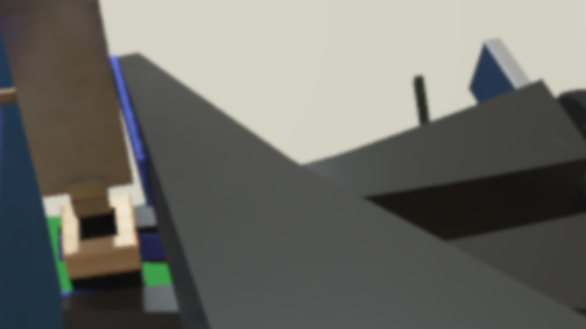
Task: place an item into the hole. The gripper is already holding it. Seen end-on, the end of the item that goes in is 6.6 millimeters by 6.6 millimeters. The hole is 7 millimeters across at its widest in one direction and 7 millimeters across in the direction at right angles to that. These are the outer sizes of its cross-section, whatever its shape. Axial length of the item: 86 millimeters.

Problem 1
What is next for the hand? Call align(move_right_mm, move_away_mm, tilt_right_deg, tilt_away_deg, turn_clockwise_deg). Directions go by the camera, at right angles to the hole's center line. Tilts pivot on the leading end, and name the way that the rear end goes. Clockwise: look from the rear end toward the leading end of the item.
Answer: align(0.1, 0.1, 0, 0, 0)

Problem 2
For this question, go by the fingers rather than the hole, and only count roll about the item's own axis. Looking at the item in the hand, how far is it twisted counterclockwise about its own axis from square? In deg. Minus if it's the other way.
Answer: -3.4

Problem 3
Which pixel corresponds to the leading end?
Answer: (91, 202)

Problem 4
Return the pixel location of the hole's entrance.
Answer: (97, 223)

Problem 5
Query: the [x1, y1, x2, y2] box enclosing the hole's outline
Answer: [77, 207, 117, 240]

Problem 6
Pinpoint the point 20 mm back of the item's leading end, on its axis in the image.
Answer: (73, 117)

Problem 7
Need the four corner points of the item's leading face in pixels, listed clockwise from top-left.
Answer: (72, 192), (108, 186), (111, 212), (74, 218)

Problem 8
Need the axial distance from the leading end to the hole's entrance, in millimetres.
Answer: 6

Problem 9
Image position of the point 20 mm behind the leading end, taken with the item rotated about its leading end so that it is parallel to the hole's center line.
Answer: (73, 117)

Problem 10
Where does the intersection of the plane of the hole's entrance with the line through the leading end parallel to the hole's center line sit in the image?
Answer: (96, 224)
